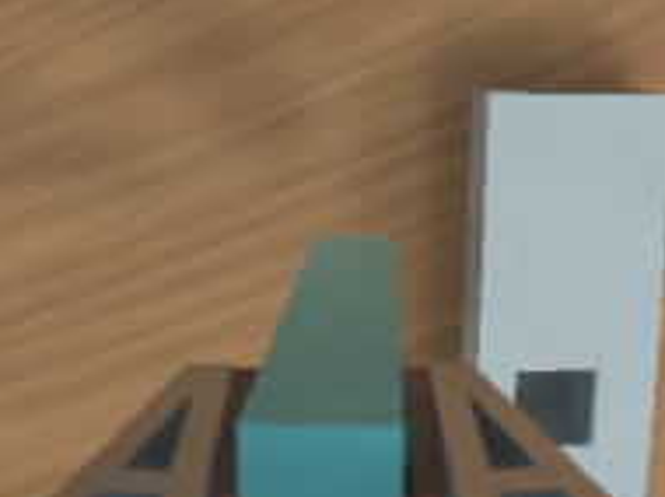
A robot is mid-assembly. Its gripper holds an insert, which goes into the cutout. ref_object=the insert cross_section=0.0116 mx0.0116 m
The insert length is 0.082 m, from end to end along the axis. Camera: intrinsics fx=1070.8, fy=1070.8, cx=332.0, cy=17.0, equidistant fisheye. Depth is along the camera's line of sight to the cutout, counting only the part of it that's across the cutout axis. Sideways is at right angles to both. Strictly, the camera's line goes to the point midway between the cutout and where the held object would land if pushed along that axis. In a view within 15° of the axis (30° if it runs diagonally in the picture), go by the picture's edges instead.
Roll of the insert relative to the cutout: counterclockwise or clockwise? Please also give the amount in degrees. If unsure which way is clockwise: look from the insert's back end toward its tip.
Counterclockwise, 1°
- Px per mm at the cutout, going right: 6.2
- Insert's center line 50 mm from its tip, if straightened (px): (360, 382)
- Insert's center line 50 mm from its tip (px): (339, 375)
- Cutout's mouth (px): (554, 409)
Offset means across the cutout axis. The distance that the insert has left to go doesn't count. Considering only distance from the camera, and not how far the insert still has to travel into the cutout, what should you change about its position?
Move it farther from the camera
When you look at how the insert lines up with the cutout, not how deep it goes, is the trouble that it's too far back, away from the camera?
No
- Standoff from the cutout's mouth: 11.5 mm
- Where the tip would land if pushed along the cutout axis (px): (352, 260)
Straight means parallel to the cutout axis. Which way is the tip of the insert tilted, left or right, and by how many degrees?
Right, 2 degrees
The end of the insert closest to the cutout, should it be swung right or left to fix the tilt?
It should be swung left.
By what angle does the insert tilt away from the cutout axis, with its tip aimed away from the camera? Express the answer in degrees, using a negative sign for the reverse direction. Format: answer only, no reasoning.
+2
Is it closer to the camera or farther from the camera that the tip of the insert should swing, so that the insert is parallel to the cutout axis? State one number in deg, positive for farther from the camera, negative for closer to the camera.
-2
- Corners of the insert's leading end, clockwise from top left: (313, 236), (393, 237), (393, 314), (313, 314)
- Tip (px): (353, 276)
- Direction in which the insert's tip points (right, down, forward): [0.05, 0.04, 1.00]
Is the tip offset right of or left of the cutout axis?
Left
